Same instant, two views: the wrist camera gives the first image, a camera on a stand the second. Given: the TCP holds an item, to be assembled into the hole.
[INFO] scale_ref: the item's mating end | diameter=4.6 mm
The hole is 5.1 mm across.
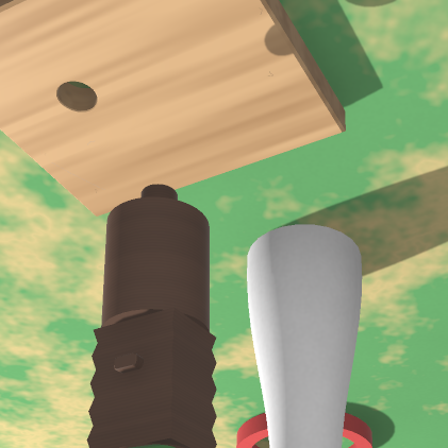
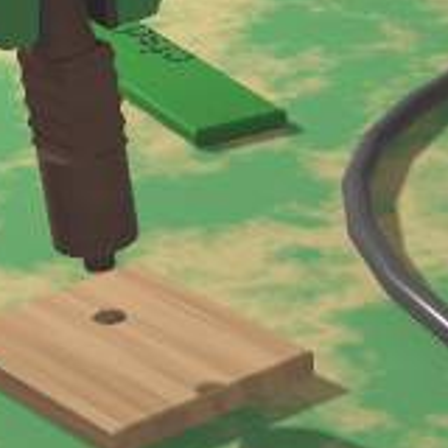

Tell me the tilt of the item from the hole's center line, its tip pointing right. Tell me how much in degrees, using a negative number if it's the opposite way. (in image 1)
-3

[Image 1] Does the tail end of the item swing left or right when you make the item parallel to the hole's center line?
left

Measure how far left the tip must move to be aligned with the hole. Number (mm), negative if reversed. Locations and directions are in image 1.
+12

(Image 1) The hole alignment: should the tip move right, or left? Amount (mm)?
left, 12 mm

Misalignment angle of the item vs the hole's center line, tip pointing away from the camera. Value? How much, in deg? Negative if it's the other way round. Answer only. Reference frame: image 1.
-5

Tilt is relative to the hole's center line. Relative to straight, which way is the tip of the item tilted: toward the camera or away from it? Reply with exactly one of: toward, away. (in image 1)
toward
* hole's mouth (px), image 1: (77, 96)
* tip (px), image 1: (159, 194)
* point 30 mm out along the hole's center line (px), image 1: (46, 288)
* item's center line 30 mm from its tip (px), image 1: (153, 416)
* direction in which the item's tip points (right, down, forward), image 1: [-0.05, -0.92, 0.38]
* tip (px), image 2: (100, 266)
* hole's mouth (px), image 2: (110, 316)
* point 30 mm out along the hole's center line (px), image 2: (98, 130)
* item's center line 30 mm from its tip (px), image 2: (69, 75)
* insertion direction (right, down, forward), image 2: [0.07, 0.92, 0.40]
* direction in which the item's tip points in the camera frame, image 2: [0.15, 0.89, 0.44]
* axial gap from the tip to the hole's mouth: 14 mm
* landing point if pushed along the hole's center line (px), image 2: (106, 352)
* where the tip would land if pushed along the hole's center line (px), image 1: (166, 113)

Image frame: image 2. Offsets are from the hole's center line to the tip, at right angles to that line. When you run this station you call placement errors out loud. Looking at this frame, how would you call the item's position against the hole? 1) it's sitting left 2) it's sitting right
1

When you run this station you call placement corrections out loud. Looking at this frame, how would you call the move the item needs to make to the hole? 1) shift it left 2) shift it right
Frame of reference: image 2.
2
